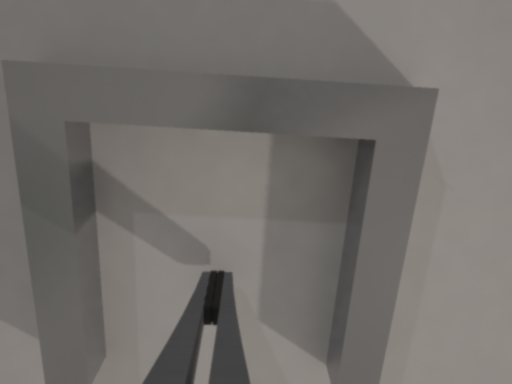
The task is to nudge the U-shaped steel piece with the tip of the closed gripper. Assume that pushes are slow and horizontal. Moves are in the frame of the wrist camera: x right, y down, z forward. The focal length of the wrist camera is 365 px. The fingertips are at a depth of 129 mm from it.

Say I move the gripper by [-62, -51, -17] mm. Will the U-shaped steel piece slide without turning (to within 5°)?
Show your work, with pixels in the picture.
The push goes from [217, 278] to [8, 125].
In the picture, it goes mostly left.
The center of mass is at [221, 207]. Projected to the push's height, it's at [222, 203].
The push's line passes below the center of mass.
Pushing left, below the center of mass, turns it clockwise.
Answer: No

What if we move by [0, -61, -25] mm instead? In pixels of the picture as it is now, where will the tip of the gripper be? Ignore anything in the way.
[208, 83]
